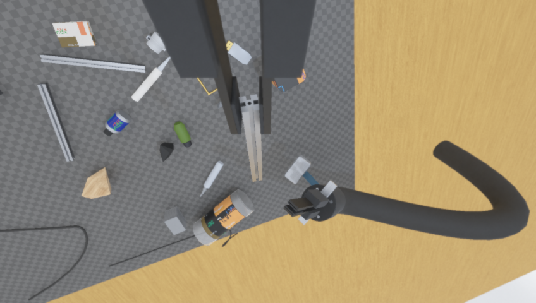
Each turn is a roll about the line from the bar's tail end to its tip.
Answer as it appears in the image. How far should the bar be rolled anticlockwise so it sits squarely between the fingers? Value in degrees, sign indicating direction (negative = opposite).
-11.7
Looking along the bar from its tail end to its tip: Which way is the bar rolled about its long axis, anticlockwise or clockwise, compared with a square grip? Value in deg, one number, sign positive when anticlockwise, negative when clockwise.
11.7
